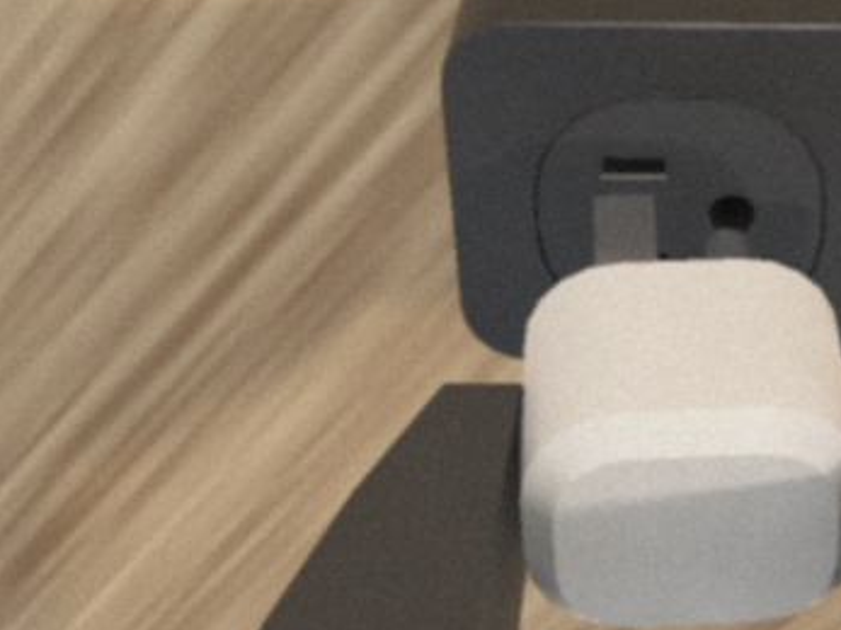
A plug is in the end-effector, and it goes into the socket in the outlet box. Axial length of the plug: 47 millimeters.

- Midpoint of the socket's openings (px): [680, 216]
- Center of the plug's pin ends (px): [671, 246]
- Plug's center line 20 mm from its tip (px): [681, 358]
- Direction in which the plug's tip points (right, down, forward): [-0.08, -0.57, 0.82]
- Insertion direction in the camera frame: [-0.01, -0.56, 0.83]
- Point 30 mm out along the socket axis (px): [672, 378]
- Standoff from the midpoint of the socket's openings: 7.6 mm
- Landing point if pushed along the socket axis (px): [673, 209]
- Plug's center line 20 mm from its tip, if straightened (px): [665, 356]

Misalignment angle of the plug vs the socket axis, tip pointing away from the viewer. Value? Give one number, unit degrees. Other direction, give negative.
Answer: -1

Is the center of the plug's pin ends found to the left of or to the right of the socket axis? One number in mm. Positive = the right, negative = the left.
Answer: -0.8

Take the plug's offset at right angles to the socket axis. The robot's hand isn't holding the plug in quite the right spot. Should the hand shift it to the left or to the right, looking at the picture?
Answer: It should shift it to the right.

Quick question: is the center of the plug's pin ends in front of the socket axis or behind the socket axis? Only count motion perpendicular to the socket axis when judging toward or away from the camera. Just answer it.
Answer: In front

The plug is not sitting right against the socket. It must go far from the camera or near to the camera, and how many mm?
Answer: Far from the camera, by 0.9 mm.
